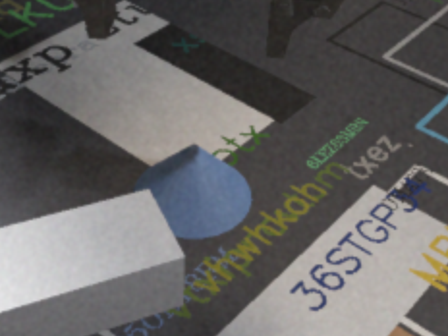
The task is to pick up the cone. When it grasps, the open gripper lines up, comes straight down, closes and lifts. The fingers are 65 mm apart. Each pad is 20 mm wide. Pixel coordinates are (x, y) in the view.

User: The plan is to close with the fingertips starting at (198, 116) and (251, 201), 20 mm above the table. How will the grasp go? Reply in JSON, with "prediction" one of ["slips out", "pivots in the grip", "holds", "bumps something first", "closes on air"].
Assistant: {"prediction": "slips out"}
